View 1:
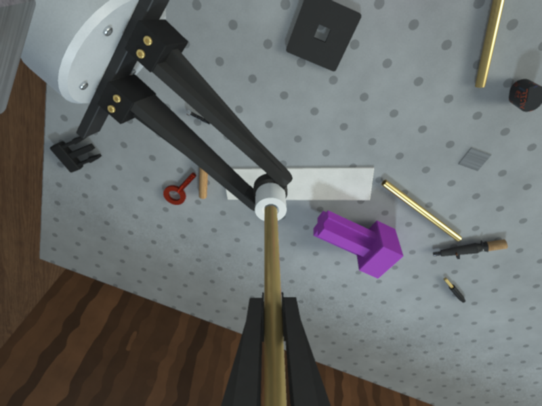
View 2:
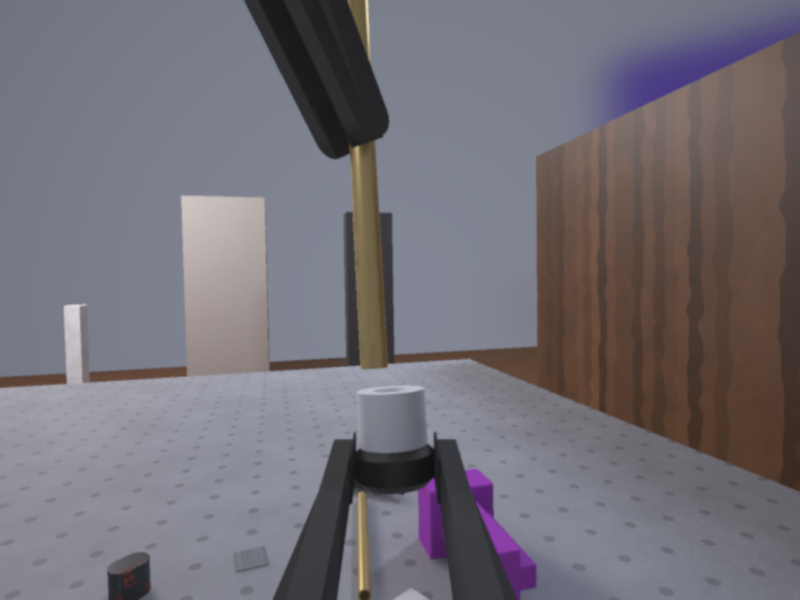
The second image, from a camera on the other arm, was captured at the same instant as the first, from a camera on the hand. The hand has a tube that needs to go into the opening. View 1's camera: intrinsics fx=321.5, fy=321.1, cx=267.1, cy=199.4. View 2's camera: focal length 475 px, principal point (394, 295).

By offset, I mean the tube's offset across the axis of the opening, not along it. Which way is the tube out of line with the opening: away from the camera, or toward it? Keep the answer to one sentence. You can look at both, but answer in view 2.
It is out of line toward the camera.
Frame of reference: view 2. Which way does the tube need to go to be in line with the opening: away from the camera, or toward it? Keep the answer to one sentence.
It needs to go away from the camera.
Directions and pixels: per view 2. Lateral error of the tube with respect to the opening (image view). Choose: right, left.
Left
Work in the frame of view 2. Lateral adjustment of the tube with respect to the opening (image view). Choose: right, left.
Right
